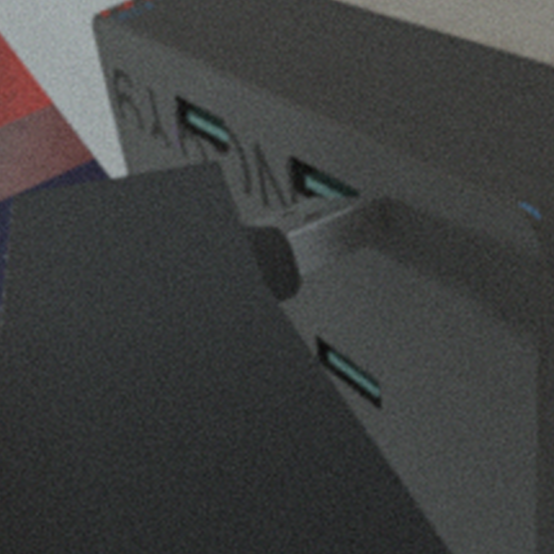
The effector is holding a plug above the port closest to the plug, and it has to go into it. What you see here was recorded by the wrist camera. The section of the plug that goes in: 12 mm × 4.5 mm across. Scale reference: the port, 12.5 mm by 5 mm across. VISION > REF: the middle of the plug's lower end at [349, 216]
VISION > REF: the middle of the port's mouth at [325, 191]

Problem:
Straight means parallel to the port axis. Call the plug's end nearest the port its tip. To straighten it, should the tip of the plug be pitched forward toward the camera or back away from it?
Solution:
The tip should be pitched forward toward the camera.
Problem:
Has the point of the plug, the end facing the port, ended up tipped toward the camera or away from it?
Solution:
Away from it
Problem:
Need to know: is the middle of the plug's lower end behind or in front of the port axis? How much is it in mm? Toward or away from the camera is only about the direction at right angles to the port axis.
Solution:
4.1 mm in front
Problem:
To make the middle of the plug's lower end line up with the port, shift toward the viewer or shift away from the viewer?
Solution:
Away
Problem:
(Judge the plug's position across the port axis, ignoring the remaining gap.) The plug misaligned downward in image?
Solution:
Yes
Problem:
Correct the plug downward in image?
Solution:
No
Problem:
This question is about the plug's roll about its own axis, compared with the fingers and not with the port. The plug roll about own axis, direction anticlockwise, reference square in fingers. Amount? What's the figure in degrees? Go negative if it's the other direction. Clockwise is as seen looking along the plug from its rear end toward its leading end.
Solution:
22
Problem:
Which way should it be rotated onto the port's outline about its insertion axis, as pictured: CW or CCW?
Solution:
CW
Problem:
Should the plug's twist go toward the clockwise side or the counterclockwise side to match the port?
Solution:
clockwise
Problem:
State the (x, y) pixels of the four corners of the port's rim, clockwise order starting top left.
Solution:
[289, 154], [360, 191], [364, 231], [294, 191]
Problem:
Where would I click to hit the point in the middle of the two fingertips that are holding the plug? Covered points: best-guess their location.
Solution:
[132, 284]
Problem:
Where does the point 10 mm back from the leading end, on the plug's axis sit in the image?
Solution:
[271, 249]
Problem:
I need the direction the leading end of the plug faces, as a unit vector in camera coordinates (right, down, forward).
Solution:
[0.89, -0.37, 0.26]
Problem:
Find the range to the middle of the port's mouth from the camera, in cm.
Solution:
11.9 cm
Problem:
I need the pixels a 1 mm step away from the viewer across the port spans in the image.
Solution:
4.5
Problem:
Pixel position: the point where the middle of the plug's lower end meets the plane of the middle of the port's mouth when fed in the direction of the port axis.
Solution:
[357, 212]
